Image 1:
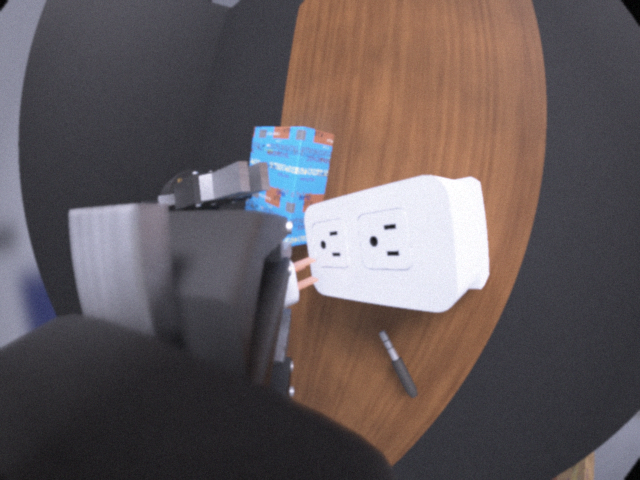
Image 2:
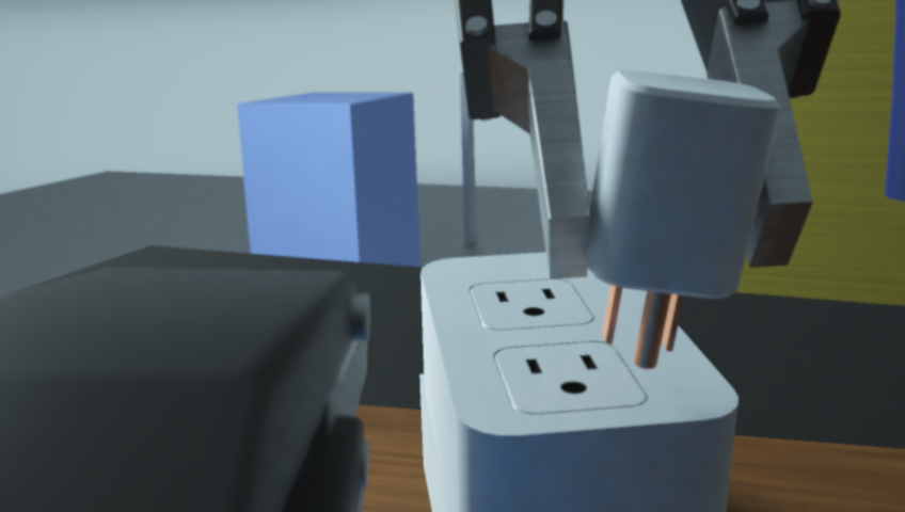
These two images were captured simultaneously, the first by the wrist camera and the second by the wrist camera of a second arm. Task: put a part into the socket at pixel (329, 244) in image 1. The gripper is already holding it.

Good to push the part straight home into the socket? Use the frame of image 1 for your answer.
No. Swing the part's tail end 7° up in the image, pivoting on its tip. Turn it 10° counterclockwise, as seen from its tail end. Shift the part 11.1 mm up in the image and 12.4 mm closer to the camera. Then guide it straight in.
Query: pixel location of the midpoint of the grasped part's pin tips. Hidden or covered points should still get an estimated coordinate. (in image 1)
(309, 267)
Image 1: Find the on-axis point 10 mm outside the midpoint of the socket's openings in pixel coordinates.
(316, 246)
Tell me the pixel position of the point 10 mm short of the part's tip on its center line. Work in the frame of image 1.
(296, 272)
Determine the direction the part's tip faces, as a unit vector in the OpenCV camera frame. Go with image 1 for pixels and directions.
[0.76, -0.26, 0.59]
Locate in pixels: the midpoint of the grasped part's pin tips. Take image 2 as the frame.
(640, 352)
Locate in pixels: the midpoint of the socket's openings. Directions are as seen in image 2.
(566, 374)
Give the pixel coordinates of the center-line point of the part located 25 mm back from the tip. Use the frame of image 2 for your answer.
(662, 239)
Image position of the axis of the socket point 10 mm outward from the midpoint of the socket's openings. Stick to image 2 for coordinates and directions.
(568, 333)
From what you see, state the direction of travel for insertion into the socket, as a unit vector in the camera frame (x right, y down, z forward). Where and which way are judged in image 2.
[0.02, 0.94, 0.35]
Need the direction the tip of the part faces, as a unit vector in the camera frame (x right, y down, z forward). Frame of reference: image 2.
[-0.11, 0.94, 0.33]
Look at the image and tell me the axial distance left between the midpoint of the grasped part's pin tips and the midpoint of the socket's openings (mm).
9.7
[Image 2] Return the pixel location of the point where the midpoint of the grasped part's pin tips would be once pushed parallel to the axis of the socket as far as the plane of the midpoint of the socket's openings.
(637, 394)
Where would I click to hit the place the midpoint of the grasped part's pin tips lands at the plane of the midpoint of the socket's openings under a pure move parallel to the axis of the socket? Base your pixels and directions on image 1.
(321, 264)
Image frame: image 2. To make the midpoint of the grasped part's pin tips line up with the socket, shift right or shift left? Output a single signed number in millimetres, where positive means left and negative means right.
15.2
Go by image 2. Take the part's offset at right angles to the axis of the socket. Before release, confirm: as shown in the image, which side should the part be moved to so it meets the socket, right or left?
Left
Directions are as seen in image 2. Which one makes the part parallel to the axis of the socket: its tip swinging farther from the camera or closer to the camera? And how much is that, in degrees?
2° farther
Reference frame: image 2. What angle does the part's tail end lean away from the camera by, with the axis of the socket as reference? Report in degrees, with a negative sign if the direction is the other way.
2
